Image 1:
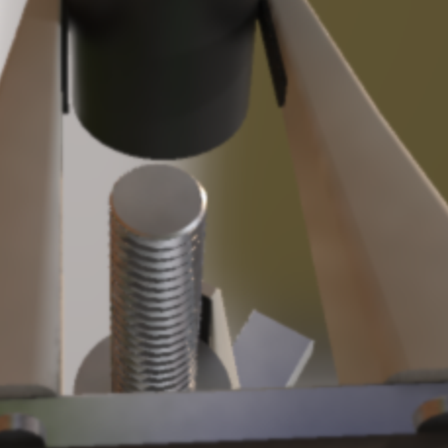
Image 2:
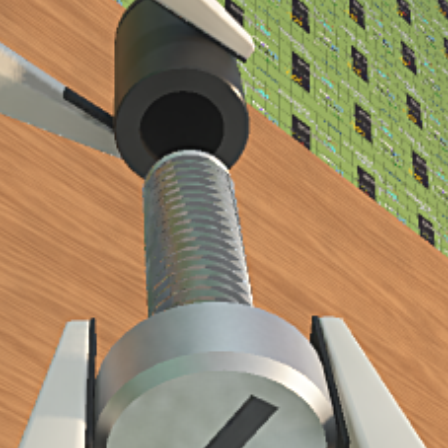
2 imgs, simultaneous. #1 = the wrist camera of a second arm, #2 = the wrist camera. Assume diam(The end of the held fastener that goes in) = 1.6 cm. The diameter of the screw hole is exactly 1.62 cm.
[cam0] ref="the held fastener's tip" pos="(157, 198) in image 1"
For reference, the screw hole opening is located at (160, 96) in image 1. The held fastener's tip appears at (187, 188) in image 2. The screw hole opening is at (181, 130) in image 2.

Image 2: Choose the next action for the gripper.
It's lined up and straight, so guide it straight in.
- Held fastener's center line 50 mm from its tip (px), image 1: (153, 378)
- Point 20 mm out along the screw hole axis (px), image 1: (157, 188)
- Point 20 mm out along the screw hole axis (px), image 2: (187, 181)
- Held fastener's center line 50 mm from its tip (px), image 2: (206, 370)
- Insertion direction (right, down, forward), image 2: [-0.01, -0.58, 0.81]
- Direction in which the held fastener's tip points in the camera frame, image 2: [-0.01, -0.58, 0.81]
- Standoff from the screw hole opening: 22.3 mm
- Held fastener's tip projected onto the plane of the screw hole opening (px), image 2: (181, 130)
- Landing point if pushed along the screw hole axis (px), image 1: (160, 96)
